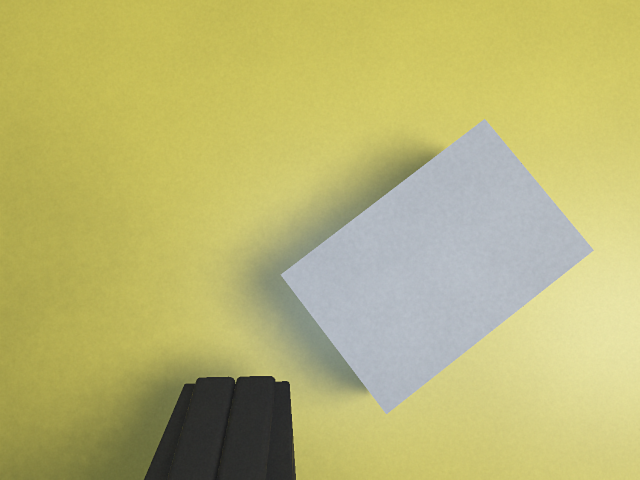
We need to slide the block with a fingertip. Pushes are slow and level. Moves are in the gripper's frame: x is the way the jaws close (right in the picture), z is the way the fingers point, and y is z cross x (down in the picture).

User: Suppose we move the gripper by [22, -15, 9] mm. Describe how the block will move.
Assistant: It slides along with almost no turn.

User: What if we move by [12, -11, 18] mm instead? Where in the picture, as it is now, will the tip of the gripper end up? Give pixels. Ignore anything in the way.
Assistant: [315, 321]
